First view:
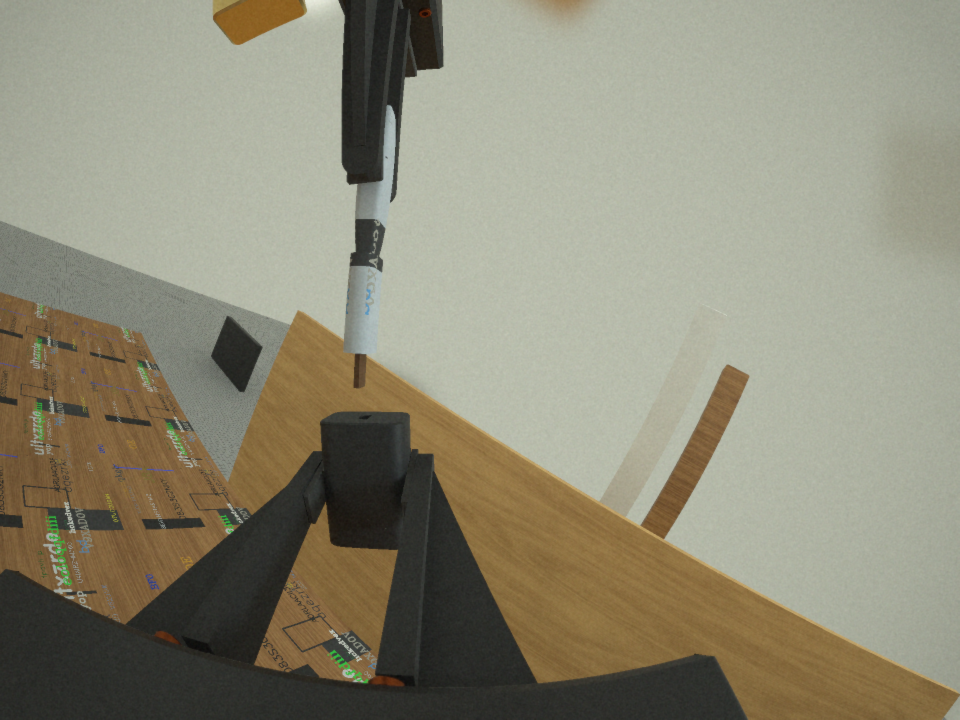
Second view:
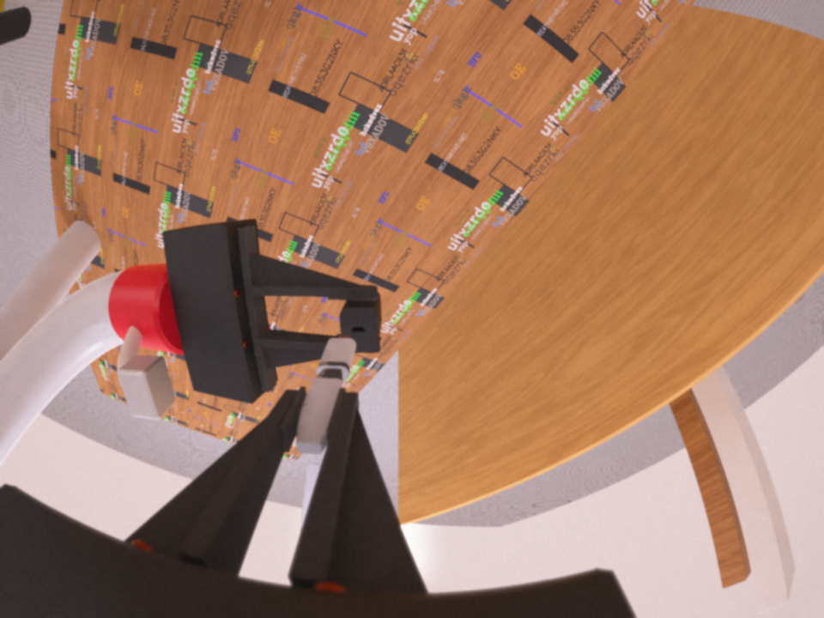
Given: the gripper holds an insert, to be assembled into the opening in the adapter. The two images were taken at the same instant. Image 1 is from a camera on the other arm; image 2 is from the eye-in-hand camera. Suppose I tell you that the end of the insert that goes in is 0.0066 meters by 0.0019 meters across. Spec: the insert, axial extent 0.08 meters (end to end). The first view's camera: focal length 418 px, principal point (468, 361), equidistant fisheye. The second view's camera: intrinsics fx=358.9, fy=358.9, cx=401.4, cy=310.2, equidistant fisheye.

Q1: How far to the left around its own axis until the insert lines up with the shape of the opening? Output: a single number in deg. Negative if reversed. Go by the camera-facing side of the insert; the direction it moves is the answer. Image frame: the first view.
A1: -2
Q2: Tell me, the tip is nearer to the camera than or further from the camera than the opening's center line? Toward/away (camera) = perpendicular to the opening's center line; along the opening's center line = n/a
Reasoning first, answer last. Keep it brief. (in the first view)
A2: The first view: tip at (358, 387), opening at (364, 417)
The second view: tip at (344, 336), opening at (358, 329)
Let g be the gap along the axis, d the offset away from the first view's camera, and s the offset to the right in the first view
s ≈ -1.4 mm
In the first view it looks 8.1 mm out along the axis: 0.99 g + 0.17 d = 8.1
In the second view it looks -5.7 mm across the axis (right is positive): 0.84 d + 0.54 s = -5.7
Solving: g = 9.2 mm, d = -5.9 mm
=> nearer
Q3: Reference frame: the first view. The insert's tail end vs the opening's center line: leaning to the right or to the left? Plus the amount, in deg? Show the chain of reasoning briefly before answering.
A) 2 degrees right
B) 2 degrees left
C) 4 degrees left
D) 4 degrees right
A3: Tip at (358, 387)
50 mm back along its center line: (372, 205)
If it were straight, that would be at (361, 206)
The difference has a component of 11.5 px to the right
At about 3.58 px/mm, that's 11.5 / 3.58 = 3.2 mm
Its tail end leans asin(3.2 / 50) = 4° that way, so its tip points to the left
=> D
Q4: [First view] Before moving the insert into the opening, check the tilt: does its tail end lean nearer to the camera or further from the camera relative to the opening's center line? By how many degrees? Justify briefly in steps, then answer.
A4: Tip at (358, 387)
50 mm back along its center line: (372, 205)
If it were straight, that would be at (361, 206)
The difference has a component of 1.6 px nearer to the camera
At about 1.15 px/mm, that's 1.6 / 1.15 = 1.4 mm
Its tail end leans asin(1.4 / 50) = 2° that way, so its tip points further from the camera
=> 2 degrees nearer
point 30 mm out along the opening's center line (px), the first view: (363, 311)
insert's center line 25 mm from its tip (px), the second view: (336, 361)
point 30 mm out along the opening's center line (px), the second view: (351, 353)
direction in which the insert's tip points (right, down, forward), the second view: [0.00, -0.37, 0.93]
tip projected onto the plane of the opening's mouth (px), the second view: (347, 329)
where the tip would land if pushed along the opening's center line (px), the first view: (359, 420)
